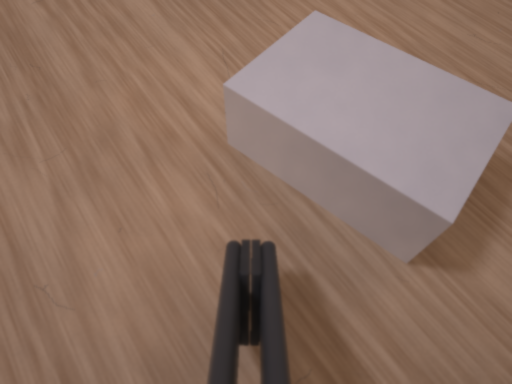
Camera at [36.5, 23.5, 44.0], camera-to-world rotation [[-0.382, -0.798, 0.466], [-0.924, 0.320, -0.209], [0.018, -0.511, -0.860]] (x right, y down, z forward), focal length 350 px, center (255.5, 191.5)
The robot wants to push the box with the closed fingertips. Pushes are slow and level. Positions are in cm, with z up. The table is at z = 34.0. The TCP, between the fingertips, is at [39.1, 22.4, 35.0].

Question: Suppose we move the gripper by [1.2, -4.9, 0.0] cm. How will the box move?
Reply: It slides, and turns counterclockwise by about 25° (seen from above).

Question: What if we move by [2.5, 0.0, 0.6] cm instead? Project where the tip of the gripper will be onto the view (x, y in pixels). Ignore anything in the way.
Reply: [217, 187]
